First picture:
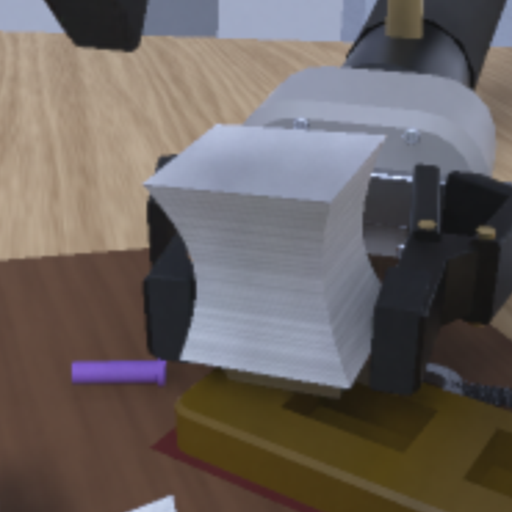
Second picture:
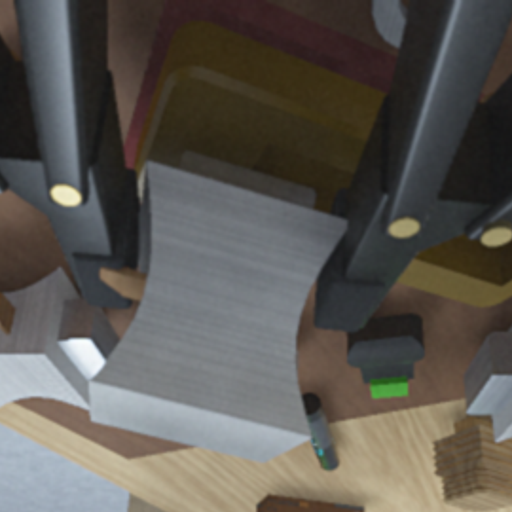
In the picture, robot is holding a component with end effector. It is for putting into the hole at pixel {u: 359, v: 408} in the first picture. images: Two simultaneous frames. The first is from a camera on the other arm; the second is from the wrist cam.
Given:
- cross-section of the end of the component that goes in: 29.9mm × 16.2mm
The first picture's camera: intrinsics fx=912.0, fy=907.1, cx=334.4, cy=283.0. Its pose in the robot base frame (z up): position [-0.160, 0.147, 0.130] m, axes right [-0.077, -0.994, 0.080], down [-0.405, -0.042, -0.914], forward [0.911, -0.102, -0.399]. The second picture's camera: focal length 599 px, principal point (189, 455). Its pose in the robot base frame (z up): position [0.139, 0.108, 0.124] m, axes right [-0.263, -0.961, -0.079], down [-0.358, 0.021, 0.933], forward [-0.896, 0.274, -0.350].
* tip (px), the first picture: (296, 370)
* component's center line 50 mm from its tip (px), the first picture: (271, 186)
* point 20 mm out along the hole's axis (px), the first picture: (363, 338)
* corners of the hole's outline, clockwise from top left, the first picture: (280, 407), (321, 369), (438, 410), (403, 453)
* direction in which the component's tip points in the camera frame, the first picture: [0.09, 0.85, 0.52]
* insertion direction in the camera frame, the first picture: [-0.03, 0.88, 0.48]
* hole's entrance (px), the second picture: (314, 193)
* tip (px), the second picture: (242, 191)
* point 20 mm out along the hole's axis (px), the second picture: (309, 268)
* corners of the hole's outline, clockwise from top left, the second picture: (268, 142), (398, 189), (352, 235), (234, 197)
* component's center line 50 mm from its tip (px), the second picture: (195, 398)
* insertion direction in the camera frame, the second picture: [0.11, -0.96, 0.26]
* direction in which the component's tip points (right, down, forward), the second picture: [0.21, -0.96, 0.19]
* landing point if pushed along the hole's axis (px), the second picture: (244, 172)
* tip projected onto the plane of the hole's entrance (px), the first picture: (295, 387)

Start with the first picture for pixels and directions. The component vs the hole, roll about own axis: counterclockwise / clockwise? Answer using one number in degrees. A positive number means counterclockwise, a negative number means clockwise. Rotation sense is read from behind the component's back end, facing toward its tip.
8

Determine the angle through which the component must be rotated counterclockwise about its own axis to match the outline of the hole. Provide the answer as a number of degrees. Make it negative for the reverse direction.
-8

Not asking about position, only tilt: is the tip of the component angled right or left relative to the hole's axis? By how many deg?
right, 7°

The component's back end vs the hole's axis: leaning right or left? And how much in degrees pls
left, 7°

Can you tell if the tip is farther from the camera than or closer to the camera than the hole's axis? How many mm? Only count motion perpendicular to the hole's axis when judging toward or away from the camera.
farther, 8.0 mm

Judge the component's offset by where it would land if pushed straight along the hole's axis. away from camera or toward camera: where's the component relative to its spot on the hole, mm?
away from camera, 8.0 mm

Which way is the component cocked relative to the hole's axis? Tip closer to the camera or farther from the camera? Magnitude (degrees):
farther, 3°

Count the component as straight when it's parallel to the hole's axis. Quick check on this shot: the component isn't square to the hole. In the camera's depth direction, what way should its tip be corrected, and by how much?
Toward the camera, 3°

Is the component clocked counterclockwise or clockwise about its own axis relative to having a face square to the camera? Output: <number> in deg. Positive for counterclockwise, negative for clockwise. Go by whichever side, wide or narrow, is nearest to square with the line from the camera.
-28

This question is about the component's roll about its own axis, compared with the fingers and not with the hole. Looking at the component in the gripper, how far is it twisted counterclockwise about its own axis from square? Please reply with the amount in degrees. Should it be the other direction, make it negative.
-9
